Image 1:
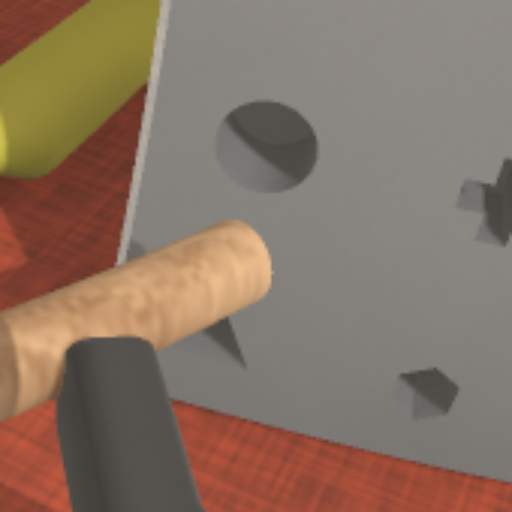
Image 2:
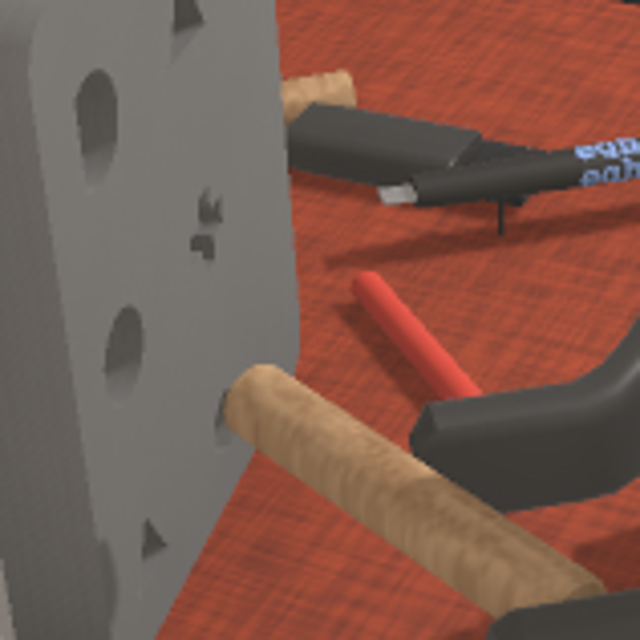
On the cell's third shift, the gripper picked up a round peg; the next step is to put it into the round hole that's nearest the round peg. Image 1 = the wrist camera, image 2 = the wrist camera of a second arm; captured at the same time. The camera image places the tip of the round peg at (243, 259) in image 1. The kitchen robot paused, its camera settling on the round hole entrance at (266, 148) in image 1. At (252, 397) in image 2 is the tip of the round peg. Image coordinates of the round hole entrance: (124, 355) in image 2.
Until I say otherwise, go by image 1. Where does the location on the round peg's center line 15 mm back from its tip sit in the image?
(128, 312)
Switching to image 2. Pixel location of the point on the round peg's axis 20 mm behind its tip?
(366, 475)
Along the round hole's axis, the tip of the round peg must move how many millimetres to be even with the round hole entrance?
14.5 mm
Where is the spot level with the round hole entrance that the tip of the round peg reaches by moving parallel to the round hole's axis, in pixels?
(130, 381)
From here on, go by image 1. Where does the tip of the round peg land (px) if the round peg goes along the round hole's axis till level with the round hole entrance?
(265, 181)
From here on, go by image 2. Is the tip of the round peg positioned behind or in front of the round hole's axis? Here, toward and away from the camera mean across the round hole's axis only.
Behind
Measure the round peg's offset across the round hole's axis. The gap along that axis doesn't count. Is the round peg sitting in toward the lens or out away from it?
out
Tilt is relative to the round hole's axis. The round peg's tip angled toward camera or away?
away
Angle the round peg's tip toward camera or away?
toward
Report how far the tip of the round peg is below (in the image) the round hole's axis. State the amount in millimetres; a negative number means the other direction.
2.8
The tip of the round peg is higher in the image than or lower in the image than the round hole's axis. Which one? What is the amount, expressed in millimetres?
2.8 mm lower
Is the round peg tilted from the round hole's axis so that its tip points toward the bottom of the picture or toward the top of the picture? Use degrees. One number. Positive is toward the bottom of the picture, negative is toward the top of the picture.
-19
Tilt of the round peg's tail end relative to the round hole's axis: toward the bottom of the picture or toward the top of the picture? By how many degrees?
19° down
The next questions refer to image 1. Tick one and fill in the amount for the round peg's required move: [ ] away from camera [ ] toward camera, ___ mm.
Toward camera, 4.1 mm
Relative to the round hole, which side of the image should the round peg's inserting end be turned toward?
Left
